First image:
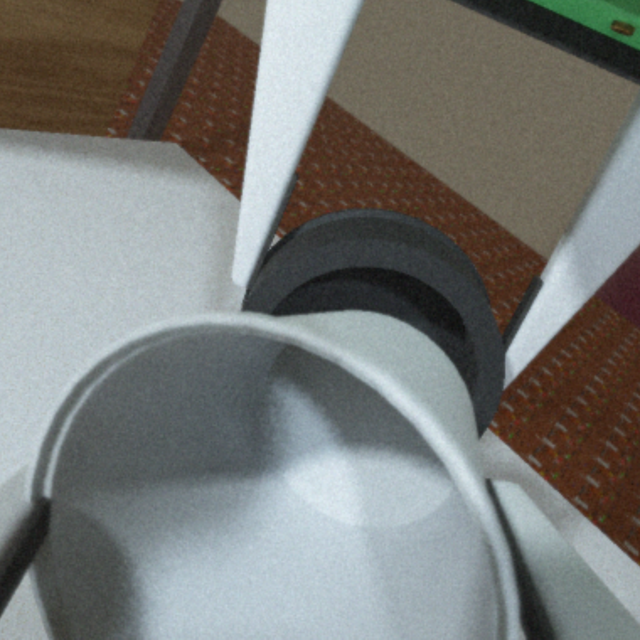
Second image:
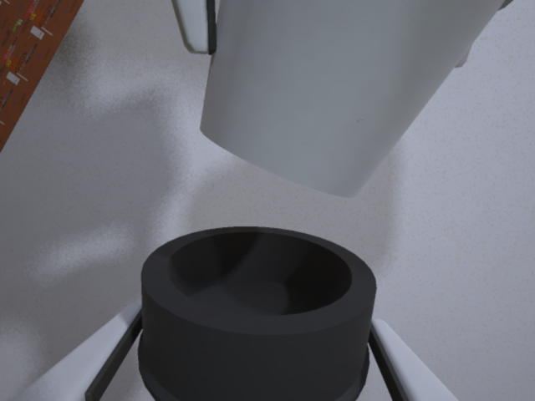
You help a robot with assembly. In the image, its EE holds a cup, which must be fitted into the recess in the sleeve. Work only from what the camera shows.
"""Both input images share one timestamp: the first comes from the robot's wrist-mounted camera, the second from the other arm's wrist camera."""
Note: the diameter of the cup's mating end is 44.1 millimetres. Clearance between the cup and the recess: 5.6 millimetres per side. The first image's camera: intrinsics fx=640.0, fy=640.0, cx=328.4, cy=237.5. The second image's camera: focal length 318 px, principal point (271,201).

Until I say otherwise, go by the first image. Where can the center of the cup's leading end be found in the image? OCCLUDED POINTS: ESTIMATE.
(361,421)
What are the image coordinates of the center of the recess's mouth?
(364,372)
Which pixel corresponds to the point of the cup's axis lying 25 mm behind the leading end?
(317,478)
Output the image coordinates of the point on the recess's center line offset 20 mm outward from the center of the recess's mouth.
(364,415)
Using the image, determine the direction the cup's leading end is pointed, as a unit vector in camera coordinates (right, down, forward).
[0.33, -0.09, 0.94]
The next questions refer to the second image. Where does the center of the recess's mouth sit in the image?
(261,262)
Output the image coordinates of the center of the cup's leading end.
(280,159)
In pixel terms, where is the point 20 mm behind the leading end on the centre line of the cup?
(311,85)
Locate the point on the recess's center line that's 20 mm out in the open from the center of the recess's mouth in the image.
(265,199)
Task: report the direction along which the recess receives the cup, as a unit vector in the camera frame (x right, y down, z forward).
[-0.07, 0.97, 0.24]
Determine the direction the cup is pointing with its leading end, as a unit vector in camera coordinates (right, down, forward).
[-0.39, 0.88, 0.27]
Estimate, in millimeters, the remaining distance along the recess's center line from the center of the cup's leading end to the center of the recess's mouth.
32.8 mm
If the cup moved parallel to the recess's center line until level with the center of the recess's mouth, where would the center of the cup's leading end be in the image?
(271,271)
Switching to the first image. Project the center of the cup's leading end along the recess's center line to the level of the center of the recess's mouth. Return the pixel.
(362,348)
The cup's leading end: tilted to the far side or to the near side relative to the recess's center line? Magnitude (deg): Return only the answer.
10° to the far side
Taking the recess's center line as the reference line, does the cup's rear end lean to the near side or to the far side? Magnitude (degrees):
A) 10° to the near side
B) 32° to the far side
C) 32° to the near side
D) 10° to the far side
A
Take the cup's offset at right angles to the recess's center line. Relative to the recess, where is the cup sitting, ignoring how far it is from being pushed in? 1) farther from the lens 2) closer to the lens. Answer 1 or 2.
2
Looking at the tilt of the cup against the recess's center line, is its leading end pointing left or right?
Right
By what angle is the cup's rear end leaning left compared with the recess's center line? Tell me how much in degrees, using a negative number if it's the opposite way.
+16
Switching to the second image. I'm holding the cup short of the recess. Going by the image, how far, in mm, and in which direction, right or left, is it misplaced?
3.2 mm, right
